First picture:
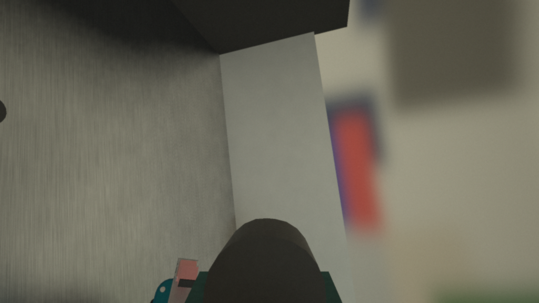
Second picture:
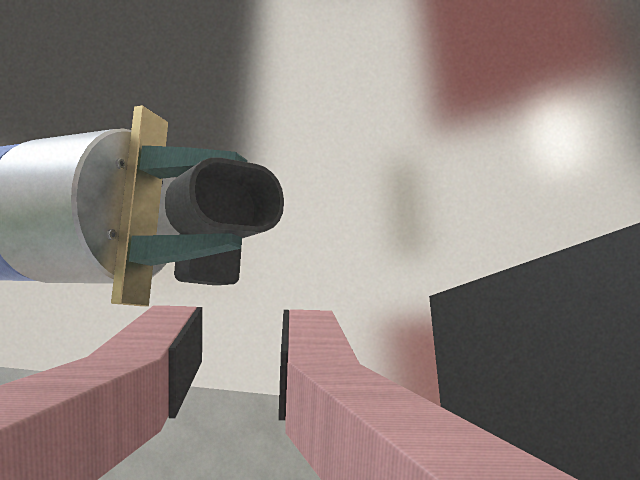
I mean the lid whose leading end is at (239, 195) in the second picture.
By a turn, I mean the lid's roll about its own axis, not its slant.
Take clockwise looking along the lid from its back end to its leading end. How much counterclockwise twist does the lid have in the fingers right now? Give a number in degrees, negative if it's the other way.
-4.9
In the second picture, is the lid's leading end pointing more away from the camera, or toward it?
Toward
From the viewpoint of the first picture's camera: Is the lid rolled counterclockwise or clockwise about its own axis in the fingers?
Clockwise
